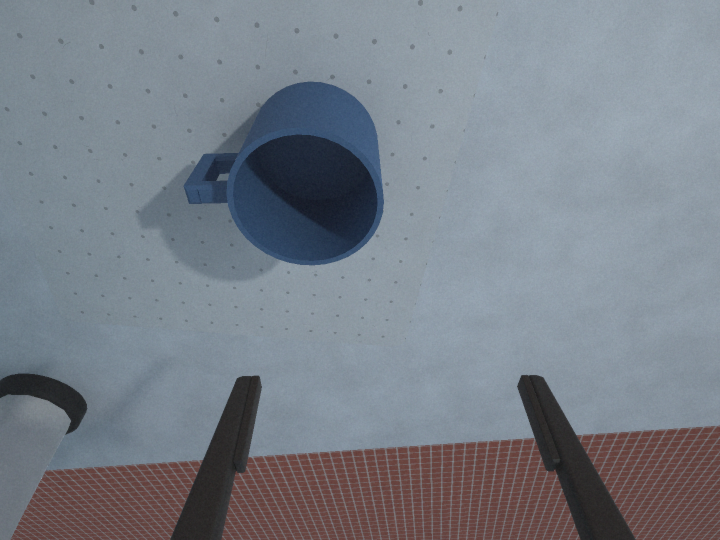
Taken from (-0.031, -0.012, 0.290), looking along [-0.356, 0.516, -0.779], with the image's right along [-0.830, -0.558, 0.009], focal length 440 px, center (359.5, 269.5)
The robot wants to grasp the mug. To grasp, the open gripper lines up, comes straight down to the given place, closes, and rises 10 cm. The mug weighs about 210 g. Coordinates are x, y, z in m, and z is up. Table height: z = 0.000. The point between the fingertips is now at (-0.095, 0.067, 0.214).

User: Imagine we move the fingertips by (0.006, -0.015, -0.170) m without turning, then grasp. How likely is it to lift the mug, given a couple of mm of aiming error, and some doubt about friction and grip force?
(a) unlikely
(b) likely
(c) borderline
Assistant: a

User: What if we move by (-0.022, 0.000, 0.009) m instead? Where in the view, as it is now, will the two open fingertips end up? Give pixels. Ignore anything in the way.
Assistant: (328, 435) and (583, 434)

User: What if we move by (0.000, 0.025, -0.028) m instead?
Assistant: (242, 352) and (443, 352)

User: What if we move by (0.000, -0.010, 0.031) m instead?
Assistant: (258, 475) and (596, 473)

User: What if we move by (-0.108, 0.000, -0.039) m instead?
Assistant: (501, 390) and (665, 390)
